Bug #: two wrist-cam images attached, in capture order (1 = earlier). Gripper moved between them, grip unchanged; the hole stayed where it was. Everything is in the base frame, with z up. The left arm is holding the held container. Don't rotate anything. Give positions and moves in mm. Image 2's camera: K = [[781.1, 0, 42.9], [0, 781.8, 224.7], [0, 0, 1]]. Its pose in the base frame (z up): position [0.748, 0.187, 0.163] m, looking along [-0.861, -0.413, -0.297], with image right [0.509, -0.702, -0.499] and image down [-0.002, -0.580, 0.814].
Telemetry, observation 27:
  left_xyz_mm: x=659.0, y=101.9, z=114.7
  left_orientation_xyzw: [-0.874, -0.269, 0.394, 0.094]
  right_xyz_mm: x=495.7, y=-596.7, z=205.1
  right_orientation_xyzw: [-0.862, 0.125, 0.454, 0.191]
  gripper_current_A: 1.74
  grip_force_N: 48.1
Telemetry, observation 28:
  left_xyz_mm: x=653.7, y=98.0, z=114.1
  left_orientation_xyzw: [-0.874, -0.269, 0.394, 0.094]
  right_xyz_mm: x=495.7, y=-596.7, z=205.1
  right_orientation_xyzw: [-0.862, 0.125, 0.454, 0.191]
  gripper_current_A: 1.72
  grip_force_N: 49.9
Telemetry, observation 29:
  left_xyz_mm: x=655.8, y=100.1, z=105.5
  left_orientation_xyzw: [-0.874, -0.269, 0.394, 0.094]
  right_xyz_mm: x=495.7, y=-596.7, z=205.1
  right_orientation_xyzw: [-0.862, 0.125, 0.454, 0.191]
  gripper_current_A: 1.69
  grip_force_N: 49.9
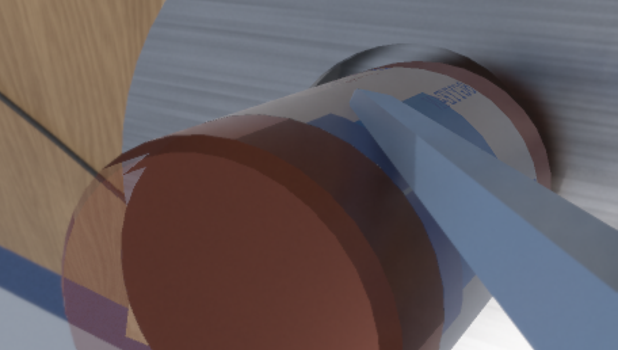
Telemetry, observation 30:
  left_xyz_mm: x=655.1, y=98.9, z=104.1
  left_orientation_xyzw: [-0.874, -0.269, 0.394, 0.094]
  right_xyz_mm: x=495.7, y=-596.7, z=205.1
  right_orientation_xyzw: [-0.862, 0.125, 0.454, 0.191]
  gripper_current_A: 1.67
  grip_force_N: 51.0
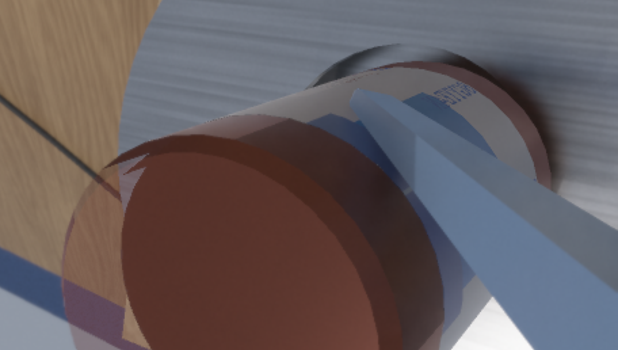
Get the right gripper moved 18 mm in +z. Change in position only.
x=0.0, y=0.0, z=18.0
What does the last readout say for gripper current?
1.67 A
